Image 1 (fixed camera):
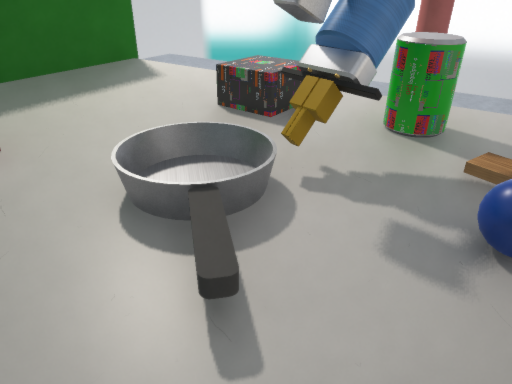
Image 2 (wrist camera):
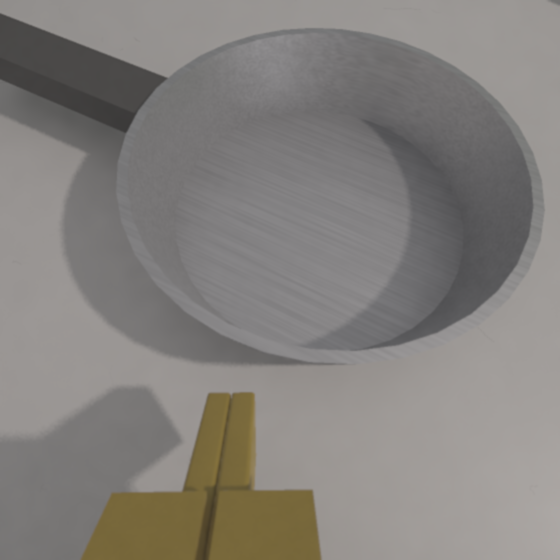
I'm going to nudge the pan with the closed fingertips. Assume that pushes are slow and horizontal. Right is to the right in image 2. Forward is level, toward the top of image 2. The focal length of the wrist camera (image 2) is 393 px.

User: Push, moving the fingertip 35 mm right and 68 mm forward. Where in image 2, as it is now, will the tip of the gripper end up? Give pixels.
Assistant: (350, 206)

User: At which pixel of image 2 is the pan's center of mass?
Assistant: (303, 193)

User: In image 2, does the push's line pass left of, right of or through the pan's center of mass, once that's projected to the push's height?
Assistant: Right of it

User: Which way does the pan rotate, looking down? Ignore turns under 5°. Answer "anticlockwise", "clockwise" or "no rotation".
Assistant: anticlockwise

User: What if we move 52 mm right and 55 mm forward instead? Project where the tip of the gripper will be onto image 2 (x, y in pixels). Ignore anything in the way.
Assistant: (407, 240)

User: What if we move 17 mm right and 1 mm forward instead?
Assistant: (300, 420)

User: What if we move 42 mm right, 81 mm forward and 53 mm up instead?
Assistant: (419, 14)

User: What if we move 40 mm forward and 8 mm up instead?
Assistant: (237, 268)
